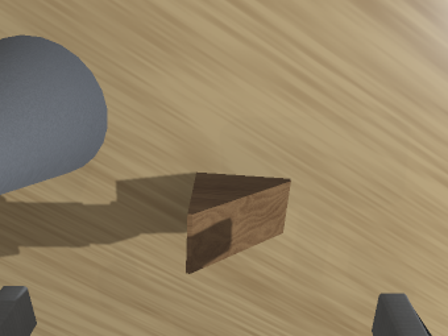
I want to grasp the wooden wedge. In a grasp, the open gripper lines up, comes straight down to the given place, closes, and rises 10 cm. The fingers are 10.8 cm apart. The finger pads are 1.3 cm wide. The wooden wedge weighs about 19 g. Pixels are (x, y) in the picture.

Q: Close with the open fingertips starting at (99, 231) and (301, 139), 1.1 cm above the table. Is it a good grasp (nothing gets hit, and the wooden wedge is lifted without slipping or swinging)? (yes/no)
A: no
